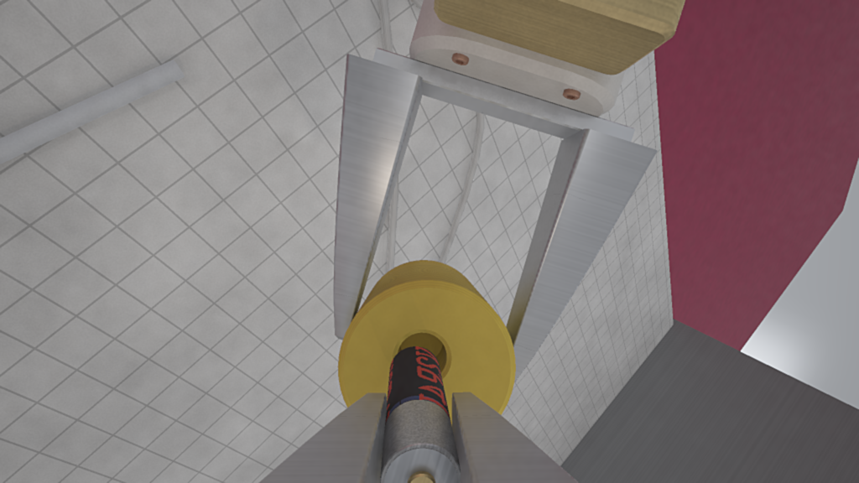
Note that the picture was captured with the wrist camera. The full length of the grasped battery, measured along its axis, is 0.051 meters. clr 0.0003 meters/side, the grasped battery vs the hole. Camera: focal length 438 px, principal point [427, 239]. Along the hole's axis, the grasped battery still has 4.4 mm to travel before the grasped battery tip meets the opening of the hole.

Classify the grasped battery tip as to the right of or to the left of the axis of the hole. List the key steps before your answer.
Tip at [414, 370], hole at [422, 358]
Gap along the axis ≈ 4.4 mm
Pushed straight in, it lands at [414, 365]
Its miss has a component of 7.4 px to the left
Scale that way ≈ 3.38 px/mm
Offset = 7.4 / 3.38 = 2.2 mm
Answer: left
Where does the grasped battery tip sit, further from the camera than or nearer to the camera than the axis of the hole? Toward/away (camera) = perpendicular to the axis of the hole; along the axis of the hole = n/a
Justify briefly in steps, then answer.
Tip at [414, 370], hole at [422, 358]
Gap along the axis ≈ 4.4 mm
Pushed straight in, it lands at [414, 365]
Its miss has a component of 6.3 px further from the camera
Scale that way ≈ 3.34 px/mm
Offset = 6.3 / 3.34 = 1.9 mm
Answer: further
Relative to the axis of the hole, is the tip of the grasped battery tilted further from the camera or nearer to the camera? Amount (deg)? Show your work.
If it were straight, the grasped battery would be seen about 19° from end-on
It's seen about 22° from end-on
Its tail end leans 22 - 19 = 3° further from the camera, so its tip points nearer to the camera
Answer: nearer, 3°
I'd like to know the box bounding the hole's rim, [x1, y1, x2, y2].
[397, 333, 447, 383]
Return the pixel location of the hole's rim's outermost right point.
[447, 358]
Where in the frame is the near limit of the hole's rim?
[421, 333]
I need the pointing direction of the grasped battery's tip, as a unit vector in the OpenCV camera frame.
[-0.05, -0.09, 0.99]
